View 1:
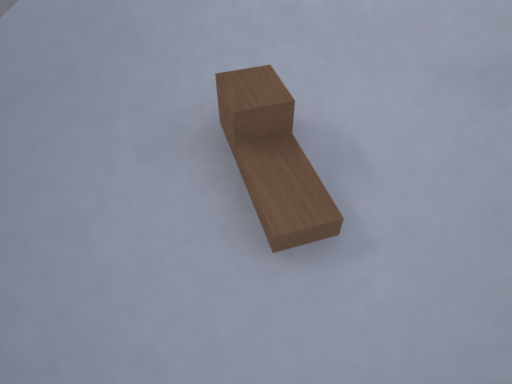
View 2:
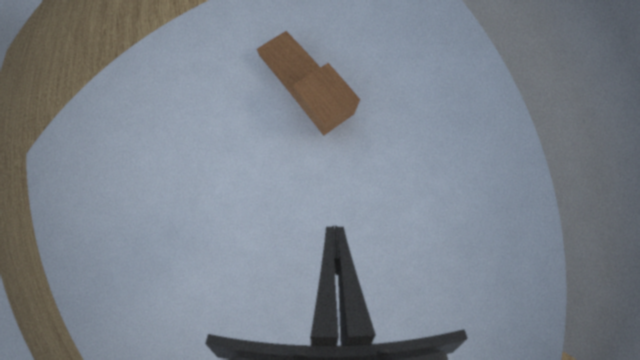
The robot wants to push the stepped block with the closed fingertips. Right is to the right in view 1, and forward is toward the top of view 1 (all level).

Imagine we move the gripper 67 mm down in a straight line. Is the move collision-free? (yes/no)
yes
